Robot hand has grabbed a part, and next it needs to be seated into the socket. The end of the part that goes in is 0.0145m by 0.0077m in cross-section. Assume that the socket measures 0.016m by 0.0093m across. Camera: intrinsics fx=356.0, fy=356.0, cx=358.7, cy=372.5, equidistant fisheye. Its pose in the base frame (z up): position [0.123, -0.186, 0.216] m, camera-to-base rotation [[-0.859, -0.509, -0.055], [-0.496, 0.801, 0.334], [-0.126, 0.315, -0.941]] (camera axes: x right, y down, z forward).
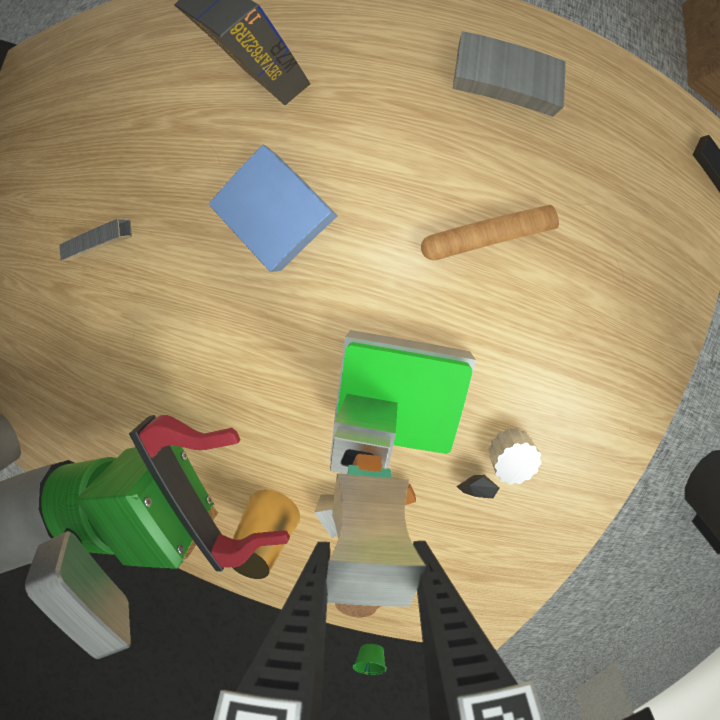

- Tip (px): (368, 461)
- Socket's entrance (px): (358, 460)
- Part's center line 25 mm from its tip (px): (369, 495)
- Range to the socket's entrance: 16.7 cm
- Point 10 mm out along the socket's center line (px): (355, 471)
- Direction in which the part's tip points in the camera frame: [0.00, -0.33, 0.94]
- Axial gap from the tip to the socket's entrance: 1 mm
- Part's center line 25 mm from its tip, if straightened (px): (361, 494)
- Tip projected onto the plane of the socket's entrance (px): (368, 460)

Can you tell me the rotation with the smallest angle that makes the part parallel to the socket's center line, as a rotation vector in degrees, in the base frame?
[-3, 7, 0]

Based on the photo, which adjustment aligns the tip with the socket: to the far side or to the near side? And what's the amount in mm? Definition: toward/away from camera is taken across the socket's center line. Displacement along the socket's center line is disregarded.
1 mm to the far side

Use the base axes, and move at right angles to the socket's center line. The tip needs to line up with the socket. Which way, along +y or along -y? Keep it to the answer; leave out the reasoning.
+y

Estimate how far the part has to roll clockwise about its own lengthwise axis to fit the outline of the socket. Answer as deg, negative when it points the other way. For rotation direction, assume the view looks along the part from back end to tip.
1

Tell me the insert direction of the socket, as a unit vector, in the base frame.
[0.00, 0.00, -1.00]

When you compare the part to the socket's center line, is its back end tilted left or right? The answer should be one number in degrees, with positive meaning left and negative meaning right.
-7

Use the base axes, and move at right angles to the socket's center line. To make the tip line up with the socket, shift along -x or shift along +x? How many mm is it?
4 mm +x
